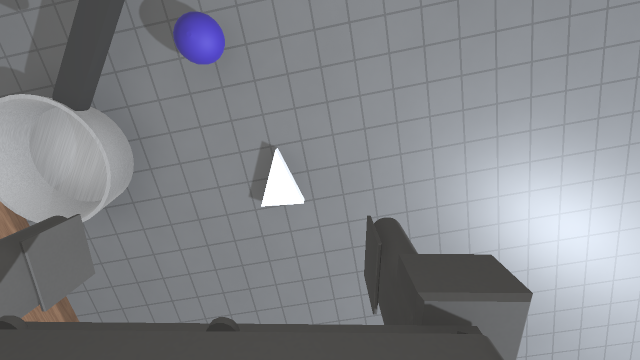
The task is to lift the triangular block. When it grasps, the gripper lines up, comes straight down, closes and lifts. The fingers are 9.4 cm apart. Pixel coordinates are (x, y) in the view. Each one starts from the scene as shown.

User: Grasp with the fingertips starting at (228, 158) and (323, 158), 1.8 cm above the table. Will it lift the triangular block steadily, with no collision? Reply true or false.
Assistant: false

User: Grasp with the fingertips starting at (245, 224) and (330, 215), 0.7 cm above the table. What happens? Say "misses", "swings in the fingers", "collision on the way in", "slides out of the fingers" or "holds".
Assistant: misses

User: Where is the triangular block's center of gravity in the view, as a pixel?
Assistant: (281, 185)
